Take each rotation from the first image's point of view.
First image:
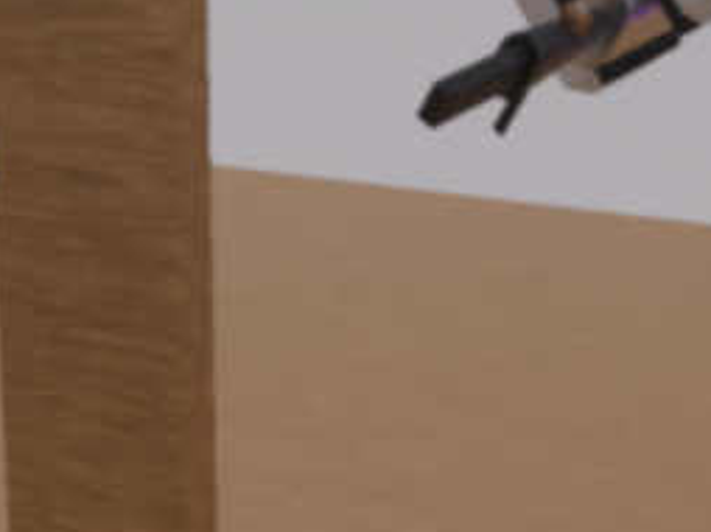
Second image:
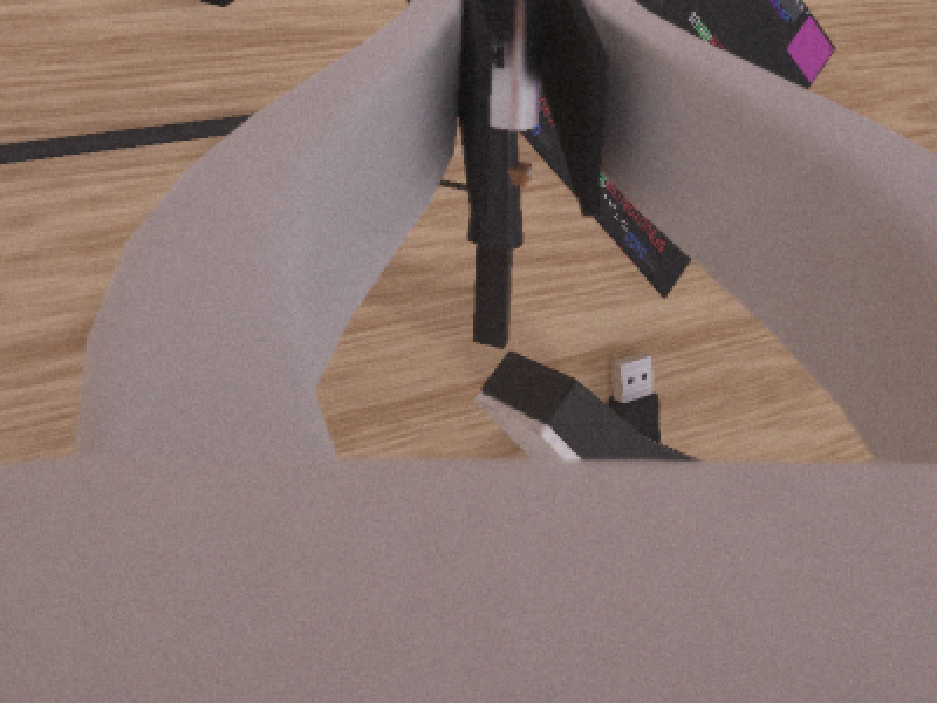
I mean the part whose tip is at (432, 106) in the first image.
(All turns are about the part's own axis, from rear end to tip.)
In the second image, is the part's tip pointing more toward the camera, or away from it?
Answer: Away
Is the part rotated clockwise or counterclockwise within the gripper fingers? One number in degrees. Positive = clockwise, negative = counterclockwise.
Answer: -23
